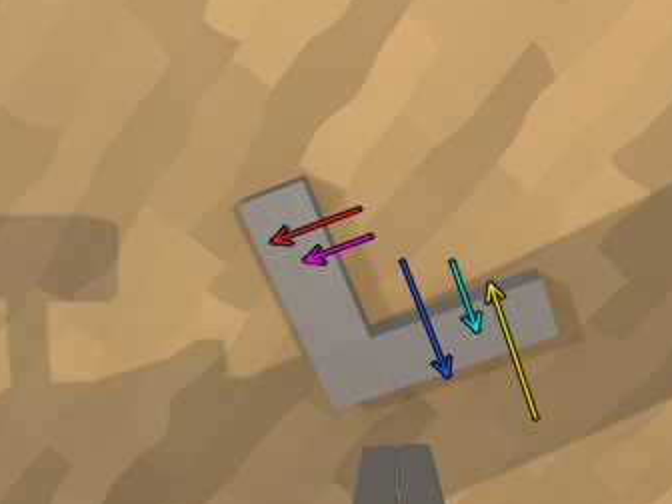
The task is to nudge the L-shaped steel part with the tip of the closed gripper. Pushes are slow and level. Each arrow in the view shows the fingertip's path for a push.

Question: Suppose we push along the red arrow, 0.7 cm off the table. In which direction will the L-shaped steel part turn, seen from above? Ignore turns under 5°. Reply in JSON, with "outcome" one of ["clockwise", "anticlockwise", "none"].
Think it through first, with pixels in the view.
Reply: The push goes from [359, 208] to [273, 241].
In the view, it goes mostly left.
The center of mass is at [383, 312].
The push's line passes above the center of mass.
Pushing left, above the center of mass, turns it counterclockwise.
Answer: {"outcome": "anticlockwise"}
